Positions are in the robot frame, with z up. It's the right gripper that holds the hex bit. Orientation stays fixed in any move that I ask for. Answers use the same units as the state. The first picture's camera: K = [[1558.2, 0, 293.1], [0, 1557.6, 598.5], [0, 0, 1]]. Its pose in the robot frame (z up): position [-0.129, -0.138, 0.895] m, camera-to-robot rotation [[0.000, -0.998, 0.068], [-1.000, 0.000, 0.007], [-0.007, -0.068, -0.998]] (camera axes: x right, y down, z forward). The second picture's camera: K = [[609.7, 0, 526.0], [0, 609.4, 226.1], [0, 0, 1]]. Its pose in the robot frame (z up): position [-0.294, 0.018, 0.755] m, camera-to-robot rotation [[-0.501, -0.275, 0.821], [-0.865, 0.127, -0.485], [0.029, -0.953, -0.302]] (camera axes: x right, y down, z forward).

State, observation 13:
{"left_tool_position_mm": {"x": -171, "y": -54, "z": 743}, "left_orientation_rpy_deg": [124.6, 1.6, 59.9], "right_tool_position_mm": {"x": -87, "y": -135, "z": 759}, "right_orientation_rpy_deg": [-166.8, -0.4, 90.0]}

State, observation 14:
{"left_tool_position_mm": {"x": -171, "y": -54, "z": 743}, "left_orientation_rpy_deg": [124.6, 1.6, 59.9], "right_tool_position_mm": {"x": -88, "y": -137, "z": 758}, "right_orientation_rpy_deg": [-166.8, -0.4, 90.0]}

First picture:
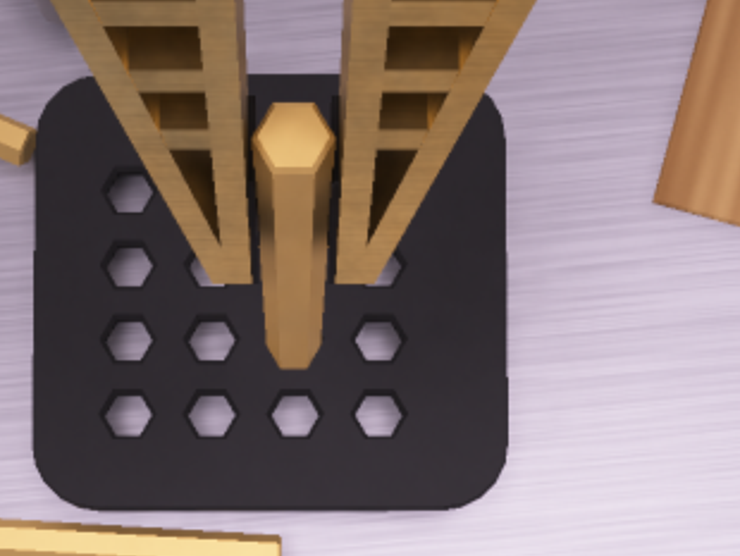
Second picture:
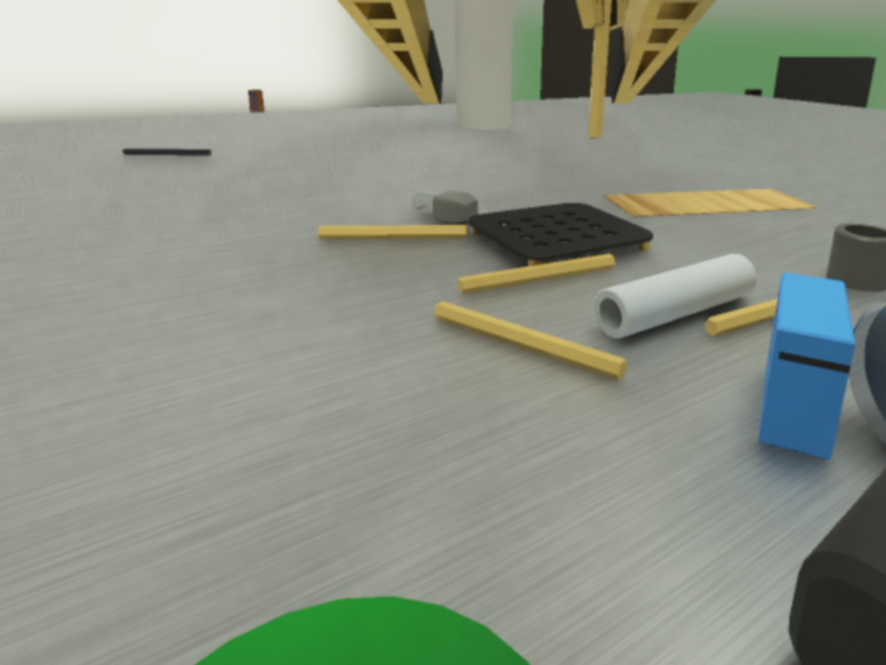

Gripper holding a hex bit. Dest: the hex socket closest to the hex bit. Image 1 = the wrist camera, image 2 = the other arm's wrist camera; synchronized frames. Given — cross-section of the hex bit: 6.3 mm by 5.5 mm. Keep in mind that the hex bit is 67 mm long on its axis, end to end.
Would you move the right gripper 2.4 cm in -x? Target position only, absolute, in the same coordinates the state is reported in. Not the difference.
{"x": -112, "y": -137, "z": 758}
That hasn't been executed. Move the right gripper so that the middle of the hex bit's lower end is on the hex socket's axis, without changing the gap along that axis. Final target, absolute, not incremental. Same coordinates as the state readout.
{"x": -88, "y": -137, "z": 758}
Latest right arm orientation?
[-166.8, -0.4, 90.0]
